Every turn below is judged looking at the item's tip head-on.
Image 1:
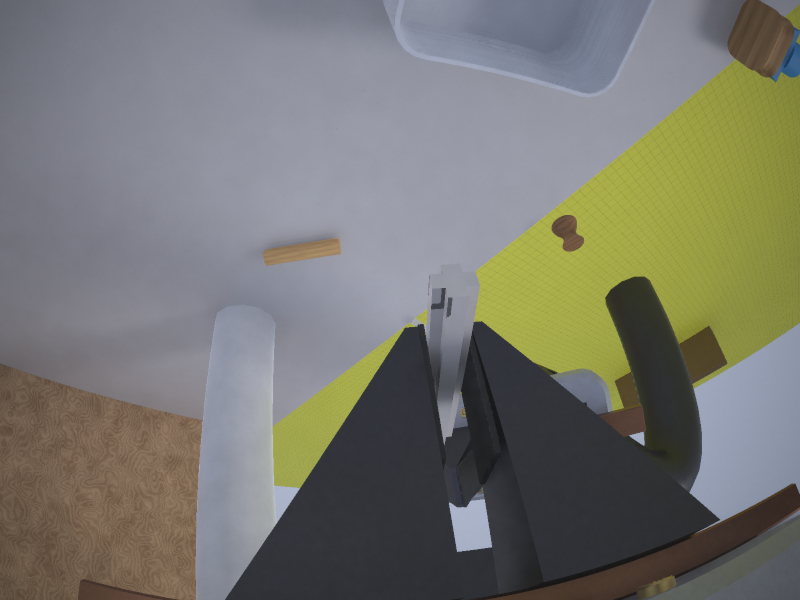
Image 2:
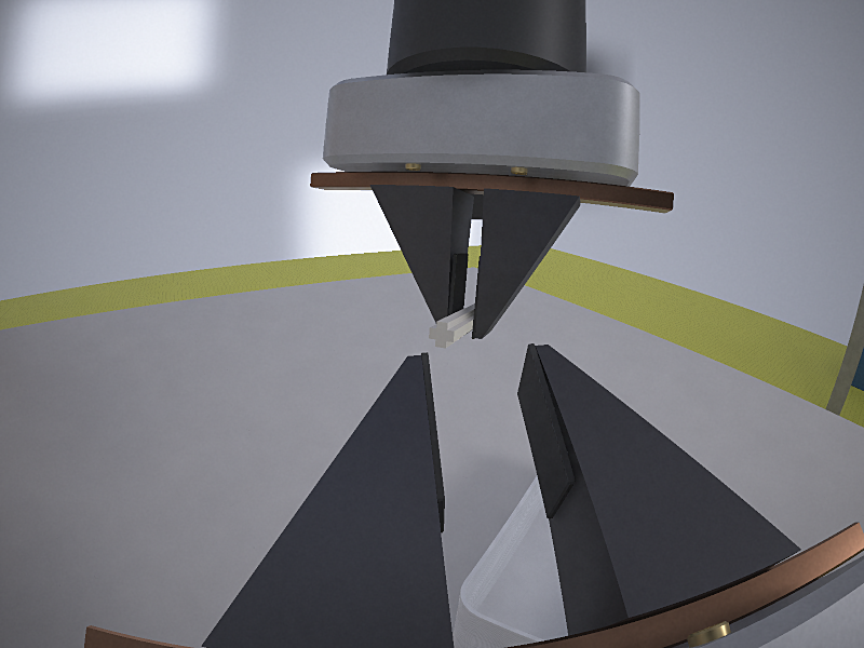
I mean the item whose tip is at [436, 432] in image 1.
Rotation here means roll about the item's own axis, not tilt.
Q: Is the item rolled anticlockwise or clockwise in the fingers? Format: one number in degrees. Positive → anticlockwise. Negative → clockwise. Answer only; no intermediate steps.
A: 0.0
